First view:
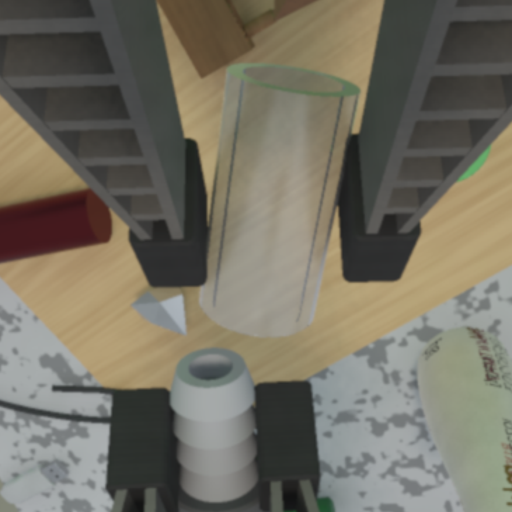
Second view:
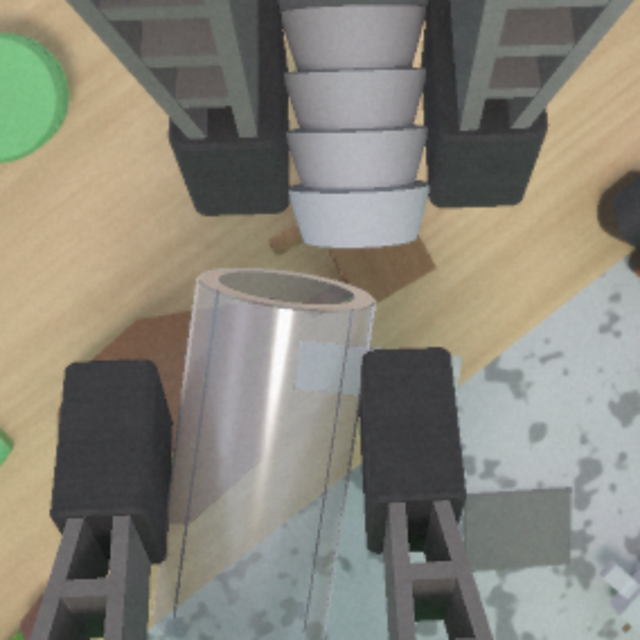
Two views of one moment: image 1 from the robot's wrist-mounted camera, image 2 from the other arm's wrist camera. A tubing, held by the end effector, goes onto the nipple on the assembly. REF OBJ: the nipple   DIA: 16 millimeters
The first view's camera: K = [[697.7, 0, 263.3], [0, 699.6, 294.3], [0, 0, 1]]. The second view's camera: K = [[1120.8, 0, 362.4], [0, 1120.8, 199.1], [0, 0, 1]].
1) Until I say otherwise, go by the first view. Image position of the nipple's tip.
[210, 366]
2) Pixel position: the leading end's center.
[256, 306]
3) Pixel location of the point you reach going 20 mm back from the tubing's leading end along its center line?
[273, 206]
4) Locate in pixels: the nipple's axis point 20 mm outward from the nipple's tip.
[202, 267]
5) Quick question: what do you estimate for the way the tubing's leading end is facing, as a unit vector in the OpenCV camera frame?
[-0.15, 0.87, 0.46]
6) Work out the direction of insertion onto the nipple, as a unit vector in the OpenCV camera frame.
[0.03, 0.87, 0.48]
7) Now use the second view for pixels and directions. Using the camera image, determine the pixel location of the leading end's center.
[287, 287]
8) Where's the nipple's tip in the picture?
[360, 239]
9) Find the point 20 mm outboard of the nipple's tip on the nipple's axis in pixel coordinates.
[366, 415]
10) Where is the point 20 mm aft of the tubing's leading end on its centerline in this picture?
[264, 448]
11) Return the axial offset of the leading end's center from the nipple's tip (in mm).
6.8
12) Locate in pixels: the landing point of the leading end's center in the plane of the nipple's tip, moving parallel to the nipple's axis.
[284, 231]
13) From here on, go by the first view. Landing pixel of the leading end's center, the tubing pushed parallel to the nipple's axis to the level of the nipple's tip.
[257, 337]
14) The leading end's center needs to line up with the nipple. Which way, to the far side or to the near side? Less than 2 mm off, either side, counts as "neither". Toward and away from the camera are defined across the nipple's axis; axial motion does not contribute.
Near side
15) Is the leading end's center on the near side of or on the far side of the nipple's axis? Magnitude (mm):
8.7 mm to the far side
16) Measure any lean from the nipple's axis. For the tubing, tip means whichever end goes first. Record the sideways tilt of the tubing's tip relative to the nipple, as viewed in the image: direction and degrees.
Left, 10°
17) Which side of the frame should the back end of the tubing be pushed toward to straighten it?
Left
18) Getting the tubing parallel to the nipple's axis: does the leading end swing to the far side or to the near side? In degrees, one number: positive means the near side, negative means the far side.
0
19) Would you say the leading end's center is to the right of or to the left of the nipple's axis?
Right
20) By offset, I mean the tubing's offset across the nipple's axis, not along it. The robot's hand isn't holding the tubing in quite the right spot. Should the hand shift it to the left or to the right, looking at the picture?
It should shift it to the left.
